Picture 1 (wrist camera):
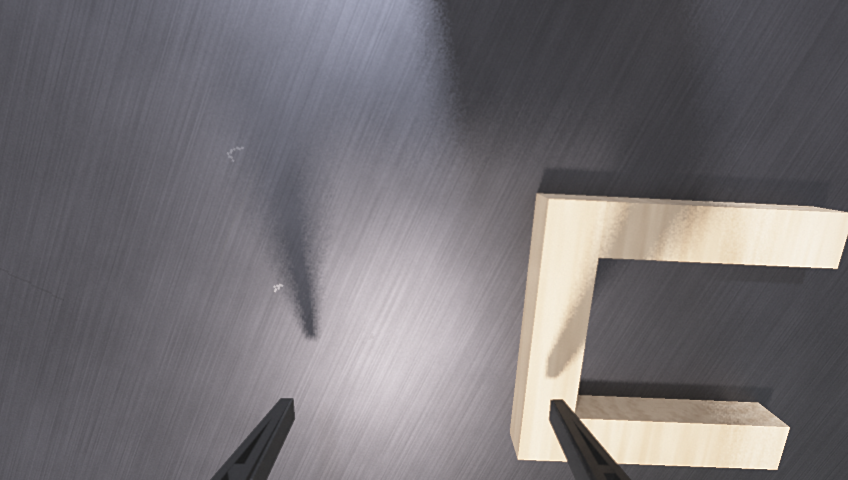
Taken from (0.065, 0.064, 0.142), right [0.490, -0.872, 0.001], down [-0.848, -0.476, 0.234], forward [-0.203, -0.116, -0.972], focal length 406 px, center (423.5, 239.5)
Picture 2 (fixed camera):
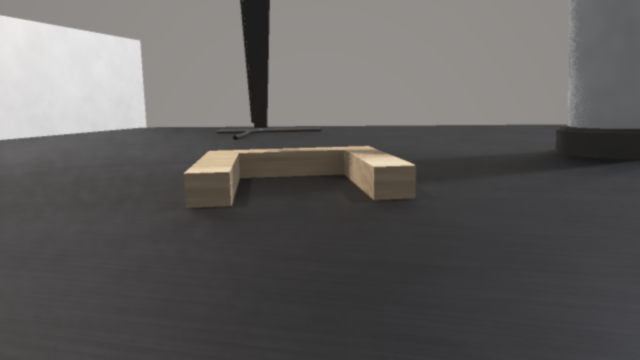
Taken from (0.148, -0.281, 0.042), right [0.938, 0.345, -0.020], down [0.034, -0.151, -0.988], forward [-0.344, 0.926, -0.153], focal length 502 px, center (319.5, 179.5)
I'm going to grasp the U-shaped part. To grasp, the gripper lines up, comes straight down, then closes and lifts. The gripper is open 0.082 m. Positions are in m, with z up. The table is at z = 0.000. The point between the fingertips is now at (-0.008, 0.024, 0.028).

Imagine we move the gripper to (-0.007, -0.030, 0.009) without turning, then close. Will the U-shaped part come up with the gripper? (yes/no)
no

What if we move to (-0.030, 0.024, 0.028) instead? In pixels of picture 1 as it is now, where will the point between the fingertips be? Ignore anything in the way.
(389, 459)
